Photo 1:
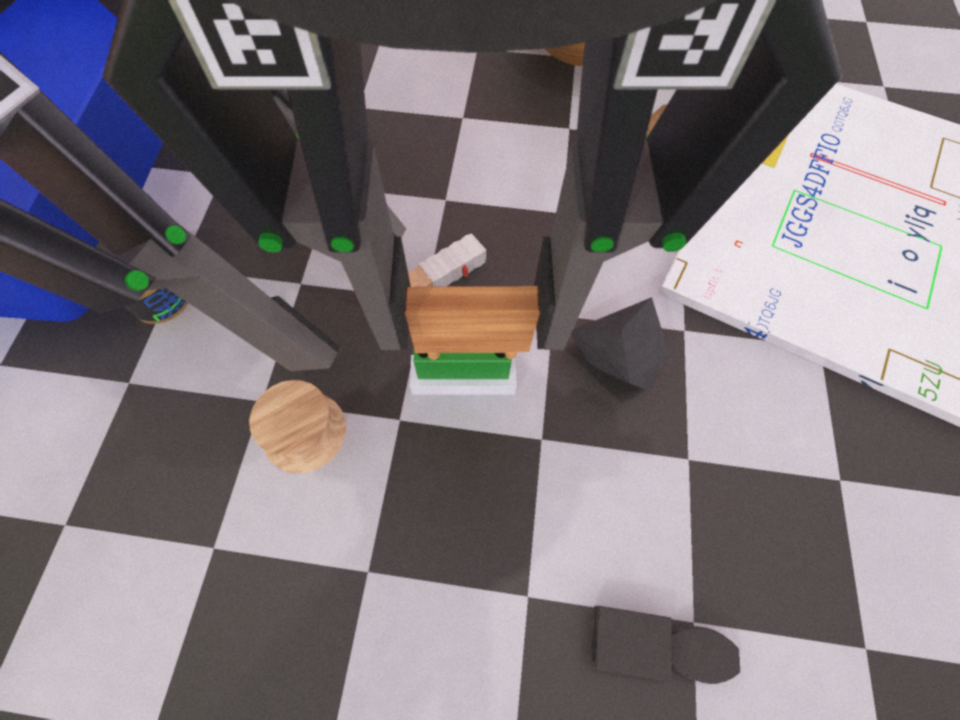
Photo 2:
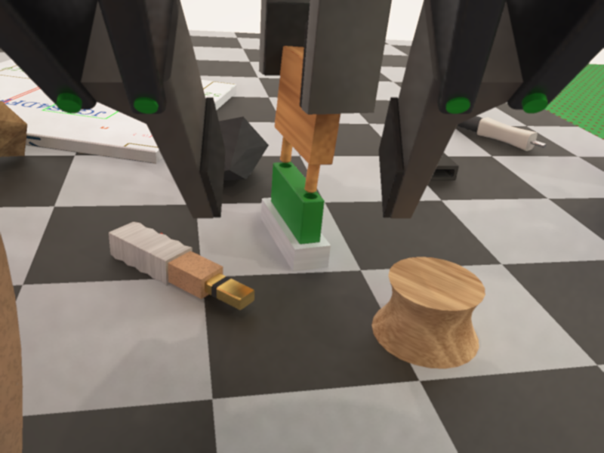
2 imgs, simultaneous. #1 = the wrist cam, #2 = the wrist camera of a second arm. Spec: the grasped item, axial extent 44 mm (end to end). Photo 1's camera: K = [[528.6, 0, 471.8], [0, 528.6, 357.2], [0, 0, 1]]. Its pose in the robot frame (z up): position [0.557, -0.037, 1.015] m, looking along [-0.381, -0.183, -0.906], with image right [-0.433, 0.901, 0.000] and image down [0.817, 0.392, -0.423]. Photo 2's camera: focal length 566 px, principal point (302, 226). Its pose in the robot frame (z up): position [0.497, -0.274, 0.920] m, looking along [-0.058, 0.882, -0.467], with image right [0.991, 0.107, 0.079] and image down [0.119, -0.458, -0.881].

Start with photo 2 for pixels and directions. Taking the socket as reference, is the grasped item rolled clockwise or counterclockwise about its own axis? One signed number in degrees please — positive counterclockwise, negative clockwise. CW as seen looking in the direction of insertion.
0
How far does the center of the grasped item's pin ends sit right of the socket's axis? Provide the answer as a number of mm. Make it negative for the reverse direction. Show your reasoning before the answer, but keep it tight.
Bottom at (297, 175), socket at (297, 179)
Gap along the axis ≈ 0.2 mm
Pushed straight in, it lands at (297, 175)
Its miss has a component of 0.5 px left
Scale that way ≈ 2.63 px/mm
Offset = 0.5 / 2.63 = 0.2 mm
Answer: -0.2
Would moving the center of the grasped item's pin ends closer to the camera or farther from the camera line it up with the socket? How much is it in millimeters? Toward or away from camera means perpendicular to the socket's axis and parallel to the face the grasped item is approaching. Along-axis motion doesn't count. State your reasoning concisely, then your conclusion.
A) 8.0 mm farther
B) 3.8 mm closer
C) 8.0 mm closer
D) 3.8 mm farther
Photo 2: bottom at (297, 175), socket at (297, 179)
Photo 1: bottom at (472, 354), socket at (462, 351)
Let g be the gap along the axis, d the offset away from photo 2's camera, and s the offset to the right in photo 2
s ≈ -0.2 mm
In photo 2 it looks 1.7 mm out along the axis: 0.92 g + 0.39 d = 1.7
In photo 1 it looks 3.6 mm across the axis (right is positive): 0.92 d - 0.4 s = 3.6
Solving: g = 0.2 mm, d = 3.8 mm
Answer: B
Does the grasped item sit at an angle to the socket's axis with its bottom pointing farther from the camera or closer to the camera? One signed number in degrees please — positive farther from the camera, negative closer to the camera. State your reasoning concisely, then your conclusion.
Bottom at (297, 175)
20 mm back along its center line: (304, 124)
If it were straight, that would be at (301, 125)
The difference has a component of 0.3 px farther from the camera
At about 0.84 px/mm, that's 0.3 / 0.84 = 0.4 mm
Its tail end leans asin(0.4 / 20) = 1° that way, so its bottom points closer to the camera
Answer: -1
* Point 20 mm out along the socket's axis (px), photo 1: (461, 326)
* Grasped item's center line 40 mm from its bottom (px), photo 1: (472, 305)
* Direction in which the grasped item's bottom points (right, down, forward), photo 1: [0.00, 0.37, 0.93]
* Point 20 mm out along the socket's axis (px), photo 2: (301, 128)
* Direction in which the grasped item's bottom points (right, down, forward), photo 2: [-0.13, 0.88, 0.45]
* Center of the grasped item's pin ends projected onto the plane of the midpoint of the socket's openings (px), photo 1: (472, 354)
